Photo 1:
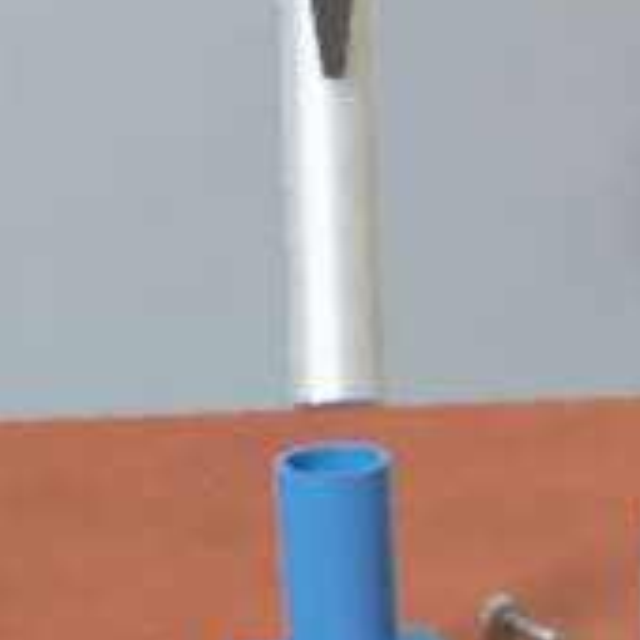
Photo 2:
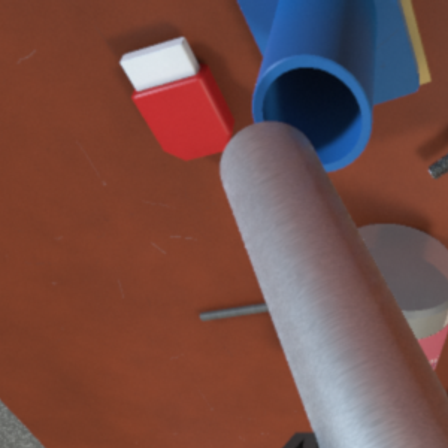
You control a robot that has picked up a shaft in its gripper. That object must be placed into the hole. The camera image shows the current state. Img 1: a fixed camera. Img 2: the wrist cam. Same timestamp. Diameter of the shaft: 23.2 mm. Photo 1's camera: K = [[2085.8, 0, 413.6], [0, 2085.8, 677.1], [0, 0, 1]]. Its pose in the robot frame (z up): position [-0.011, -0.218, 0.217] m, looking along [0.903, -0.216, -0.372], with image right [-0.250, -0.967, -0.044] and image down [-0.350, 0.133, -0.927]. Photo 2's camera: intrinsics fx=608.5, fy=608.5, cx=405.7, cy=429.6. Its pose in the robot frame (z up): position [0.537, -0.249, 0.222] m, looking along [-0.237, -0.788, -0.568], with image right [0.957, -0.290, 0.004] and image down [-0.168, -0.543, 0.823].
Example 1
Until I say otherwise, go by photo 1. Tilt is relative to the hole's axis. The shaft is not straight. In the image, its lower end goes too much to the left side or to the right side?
left

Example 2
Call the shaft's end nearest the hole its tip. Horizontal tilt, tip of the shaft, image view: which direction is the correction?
Right

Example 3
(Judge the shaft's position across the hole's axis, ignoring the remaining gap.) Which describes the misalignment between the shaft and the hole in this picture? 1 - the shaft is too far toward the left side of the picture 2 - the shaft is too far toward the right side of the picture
2

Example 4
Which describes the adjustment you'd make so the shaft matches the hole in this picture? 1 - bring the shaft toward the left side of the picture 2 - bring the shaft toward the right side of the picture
1

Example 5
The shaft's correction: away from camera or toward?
Away from the camera.

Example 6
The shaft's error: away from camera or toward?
Toward the camera.

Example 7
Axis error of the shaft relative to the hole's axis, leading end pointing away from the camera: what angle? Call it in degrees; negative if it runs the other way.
-21

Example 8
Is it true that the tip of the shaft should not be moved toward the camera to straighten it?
Yes
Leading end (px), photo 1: (338, 404)
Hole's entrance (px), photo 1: (332, 459)
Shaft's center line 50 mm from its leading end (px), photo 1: (332, 201)
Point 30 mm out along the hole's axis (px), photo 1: (325, 342)
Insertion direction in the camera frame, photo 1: [0.04, 0.93, 0.37]
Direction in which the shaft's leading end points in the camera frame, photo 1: [0.03, 1.00, 0.01]
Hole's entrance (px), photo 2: (312, 119)
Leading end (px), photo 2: (269, 170)
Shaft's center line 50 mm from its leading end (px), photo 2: (332, 308)
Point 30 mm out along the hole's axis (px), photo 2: (301, 191)
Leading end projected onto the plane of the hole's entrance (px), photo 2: (277, 132)
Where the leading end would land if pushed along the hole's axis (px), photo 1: (342, 468)

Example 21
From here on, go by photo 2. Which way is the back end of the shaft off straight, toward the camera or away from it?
Toward the camera, by 7°.
